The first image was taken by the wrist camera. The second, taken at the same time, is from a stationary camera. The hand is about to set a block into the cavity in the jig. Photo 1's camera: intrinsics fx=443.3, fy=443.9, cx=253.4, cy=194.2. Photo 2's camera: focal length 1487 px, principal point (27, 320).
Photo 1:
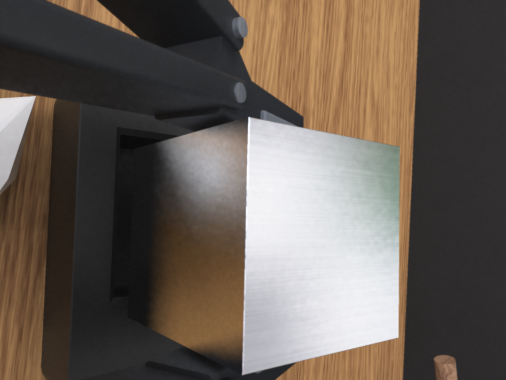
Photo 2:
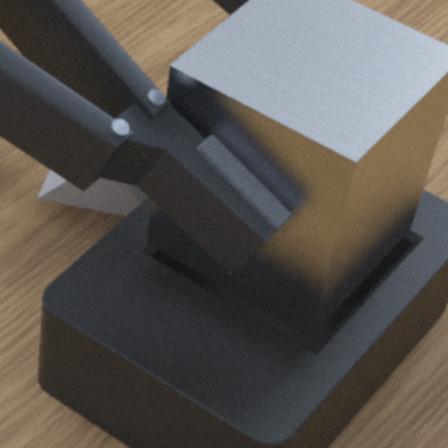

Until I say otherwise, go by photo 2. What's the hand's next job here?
Move the block 1.8 mm to the right and 5.1 mm further from the camera. Then guide it straight in.

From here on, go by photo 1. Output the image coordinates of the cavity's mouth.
(191, 216)

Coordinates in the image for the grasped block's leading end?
(202, 232)

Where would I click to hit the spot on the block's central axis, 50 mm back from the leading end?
(298, 239)

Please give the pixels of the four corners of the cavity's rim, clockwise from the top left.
(122, 133), (252, 151), (248, 286), (115, 298)

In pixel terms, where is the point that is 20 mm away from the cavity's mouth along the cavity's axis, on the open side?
(221, 217)

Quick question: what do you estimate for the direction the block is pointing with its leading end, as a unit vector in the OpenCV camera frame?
[-0.61, 0.03, 0.79]

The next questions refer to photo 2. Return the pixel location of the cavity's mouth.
(284, 244)

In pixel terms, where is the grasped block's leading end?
(279, 236)

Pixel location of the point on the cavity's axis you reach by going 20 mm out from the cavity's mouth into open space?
(295, 193)

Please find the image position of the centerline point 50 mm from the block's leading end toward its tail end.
(310, 98)

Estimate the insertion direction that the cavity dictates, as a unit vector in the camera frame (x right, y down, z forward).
[-0.03, 0.66, 0.75]

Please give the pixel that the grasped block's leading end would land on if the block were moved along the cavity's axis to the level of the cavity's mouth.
(275, 255)

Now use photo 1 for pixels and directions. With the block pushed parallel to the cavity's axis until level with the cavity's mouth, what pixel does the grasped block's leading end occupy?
(192, 231)
